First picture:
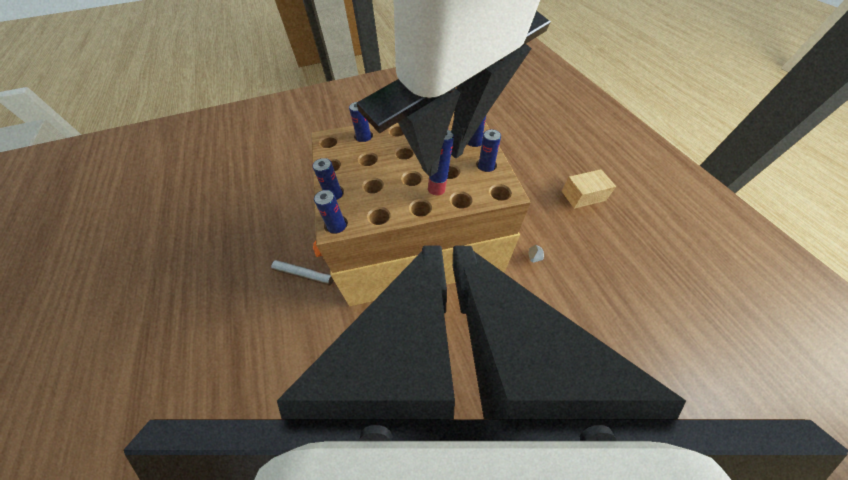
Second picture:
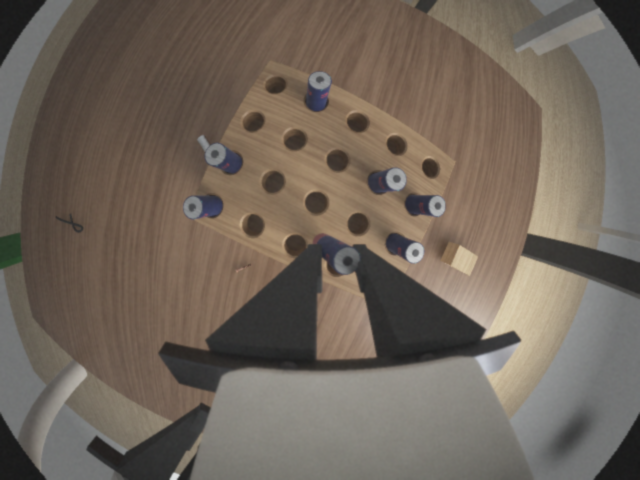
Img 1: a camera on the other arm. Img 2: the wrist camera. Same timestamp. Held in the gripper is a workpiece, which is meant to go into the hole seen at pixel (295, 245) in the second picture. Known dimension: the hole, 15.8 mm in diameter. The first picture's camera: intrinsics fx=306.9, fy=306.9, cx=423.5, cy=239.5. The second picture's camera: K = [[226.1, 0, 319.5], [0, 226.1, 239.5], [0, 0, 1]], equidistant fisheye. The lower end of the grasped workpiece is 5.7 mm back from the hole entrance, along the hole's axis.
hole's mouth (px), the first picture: (420, 207)
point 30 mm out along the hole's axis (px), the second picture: (294, 256)
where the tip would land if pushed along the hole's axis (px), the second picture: (321, 241)
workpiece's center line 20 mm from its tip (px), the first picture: (439, 169)
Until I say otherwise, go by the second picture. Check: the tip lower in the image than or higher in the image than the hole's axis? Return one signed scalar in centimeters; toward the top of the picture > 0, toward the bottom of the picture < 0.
+0.24
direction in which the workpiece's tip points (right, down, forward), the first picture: [-0.07, 0.64, 0.77]
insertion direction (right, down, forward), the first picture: [0.02, 0.55, 0.83]
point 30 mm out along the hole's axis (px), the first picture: (419, 180)
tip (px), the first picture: (436, 189)
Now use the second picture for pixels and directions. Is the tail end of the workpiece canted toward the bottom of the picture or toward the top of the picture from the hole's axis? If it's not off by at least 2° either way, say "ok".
ok
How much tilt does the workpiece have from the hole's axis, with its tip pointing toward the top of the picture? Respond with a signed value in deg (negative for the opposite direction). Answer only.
-1
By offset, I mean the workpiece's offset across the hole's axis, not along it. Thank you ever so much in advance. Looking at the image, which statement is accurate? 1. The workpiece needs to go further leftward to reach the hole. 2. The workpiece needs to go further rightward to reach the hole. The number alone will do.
1
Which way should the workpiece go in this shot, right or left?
It should go left.
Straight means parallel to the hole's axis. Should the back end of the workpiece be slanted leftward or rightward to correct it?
It should be slanted leftward.
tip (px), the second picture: (322, 243)
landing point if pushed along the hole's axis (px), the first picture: (436, 194)
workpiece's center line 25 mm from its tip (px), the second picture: (332, 250)
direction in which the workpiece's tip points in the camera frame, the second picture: [-0.22, -0.15, 0.96]
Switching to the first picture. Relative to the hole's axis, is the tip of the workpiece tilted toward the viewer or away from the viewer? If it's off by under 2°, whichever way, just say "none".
toward
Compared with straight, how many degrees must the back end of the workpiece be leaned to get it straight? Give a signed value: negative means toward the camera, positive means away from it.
-6°
